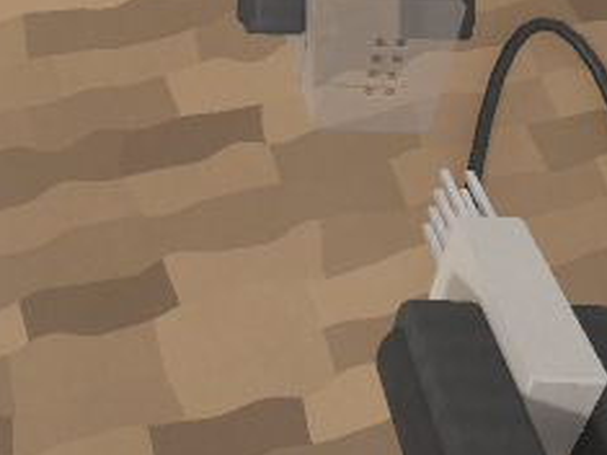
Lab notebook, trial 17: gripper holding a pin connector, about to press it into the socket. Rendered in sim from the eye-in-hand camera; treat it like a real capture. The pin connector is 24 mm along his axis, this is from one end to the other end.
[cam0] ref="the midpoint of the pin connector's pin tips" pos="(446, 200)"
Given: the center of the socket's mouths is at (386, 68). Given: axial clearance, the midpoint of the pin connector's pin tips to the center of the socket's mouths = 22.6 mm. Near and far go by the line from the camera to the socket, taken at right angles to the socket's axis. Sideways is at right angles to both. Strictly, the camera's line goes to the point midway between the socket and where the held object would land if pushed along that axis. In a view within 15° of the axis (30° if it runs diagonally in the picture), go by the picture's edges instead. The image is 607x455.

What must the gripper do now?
It's lined up and straight, so guide it straight in.
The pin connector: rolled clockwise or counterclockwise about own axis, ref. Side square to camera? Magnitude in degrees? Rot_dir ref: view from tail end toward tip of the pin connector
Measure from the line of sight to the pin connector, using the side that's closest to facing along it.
29.9° clockwise
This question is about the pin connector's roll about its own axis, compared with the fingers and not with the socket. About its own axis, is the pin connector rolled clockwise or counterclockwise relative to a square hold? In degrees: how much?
0.0°
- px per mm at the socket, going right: 8.3
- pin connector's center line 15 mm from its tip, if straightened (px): (503, 324)
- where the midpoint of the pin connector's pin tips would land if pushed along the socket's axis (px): (386, 68)
